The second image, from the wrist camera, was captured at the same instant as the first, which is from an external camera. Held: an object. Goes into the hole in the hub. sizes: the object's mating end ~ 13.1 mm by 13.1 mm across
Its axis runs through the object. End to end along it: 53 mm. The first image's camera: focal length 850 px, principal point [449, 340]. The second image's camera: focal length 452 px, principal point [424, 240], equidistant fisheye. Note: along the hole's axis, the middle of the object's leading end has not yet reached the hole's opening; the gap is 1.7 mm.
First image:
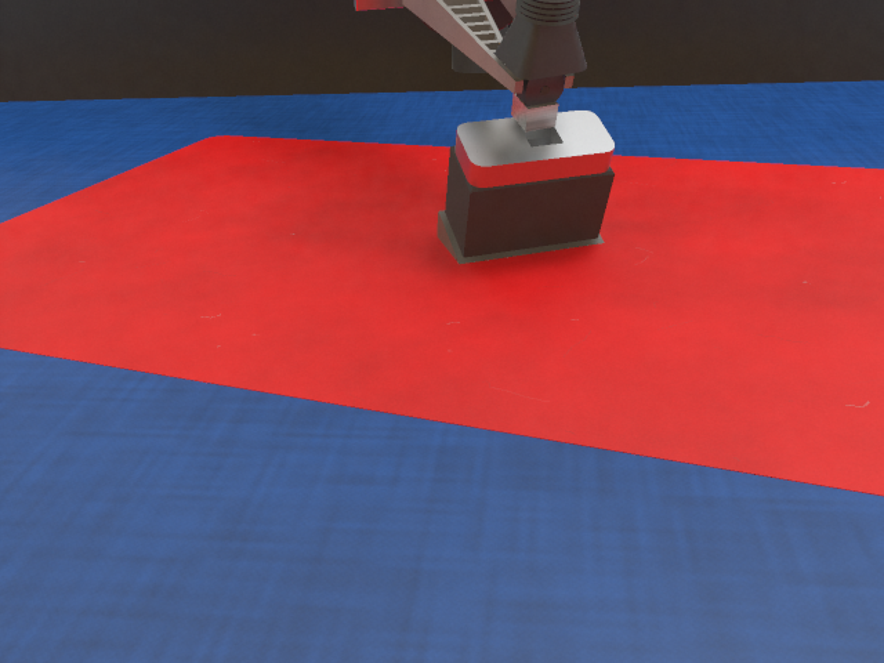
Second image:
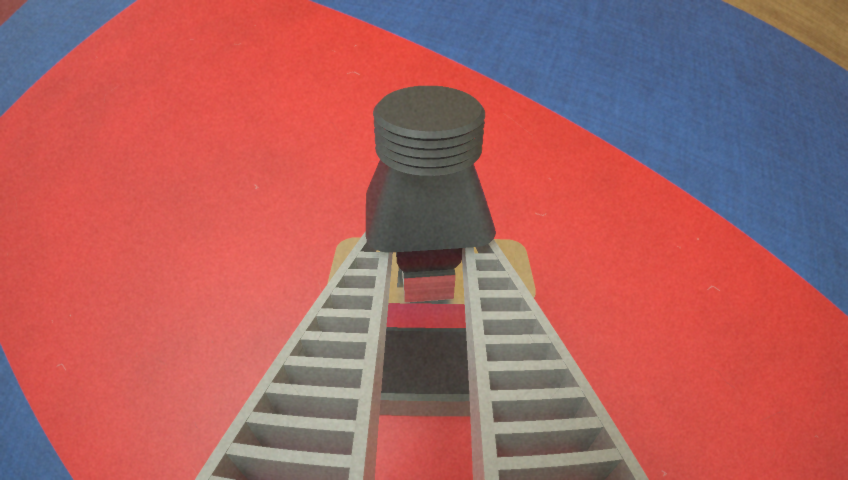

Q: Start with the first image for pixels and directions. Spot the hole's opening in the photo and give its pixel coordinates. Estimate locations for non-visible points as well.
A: [541, 134]
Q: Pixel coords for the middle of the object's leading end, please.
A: [533, 121]
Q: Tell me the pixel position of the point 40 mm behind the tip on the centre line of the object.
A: [545, 23]
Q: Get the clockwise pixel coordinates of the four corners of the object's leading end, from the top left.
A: [512, 116], [540, 111], [554, 126], [525, 132]
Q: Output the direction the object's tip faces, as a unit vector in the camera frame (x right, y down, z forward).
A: [-0.04, 0.70, 0.71]
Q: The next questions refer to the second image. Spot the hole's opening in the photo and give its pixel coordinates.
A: [421, 271]
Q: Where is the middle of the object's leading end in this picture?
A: [426, 283]
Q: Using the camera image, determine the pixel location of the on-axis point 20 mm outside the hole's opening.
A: [421, 215]
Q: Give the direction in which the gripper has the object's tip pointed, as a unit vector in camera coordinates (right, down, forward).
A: [-0.01, 0.73, 0.69]
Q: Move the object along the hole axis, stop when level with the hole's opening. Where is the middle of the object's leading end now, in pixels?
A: [426, 287]
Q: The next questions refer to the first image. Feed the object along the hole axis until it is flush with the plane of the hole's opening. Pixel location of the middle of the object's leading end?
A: [532, 124]
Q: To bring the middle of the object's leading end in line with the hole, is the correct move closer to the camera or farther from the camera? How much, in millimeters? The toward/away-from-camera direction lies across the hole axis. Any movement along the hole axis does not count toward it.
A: closer, 5.5 mm
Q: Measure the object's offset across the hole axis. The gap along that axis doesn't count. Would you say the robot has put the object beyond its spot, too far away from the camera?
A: Yes
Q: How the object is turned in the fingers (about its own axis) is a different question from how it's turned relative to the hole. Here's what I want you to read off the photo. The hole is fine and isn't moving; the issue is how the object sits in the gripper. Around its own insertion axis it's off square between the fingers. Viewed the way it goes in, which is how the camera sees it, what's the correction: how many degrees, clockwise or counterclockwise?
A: 6 degrees clockwise
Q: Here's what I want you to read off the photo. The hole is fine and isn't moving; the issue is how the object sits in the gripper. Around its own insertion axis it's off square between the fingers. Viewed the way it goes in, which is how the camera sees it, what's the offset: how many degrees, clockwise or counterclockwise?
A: 6 degrees counterclockwise
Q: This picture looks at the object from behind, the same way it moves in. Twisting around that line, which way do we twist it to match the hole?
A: Clockwise.
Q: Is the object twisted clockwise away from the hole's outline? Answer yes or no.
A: No
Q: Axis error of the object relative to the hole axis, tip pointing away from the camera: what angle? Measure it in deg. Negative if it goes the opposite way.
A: -4
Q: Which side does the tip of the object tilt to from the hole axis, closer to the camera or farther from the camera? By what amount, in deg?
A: closer, 4°
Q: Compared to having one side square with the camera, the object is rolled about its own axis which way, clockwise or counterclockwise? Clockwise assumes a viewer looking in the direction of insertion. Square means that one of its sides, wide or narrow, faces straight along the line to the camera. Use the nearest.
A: counterclockwise
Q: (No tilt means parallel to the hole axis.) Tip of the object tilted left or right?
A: Right
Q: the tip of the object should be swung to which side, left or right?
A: left
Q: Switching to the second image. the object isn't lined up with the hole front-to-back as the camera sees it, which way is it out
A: forward, toward the camera
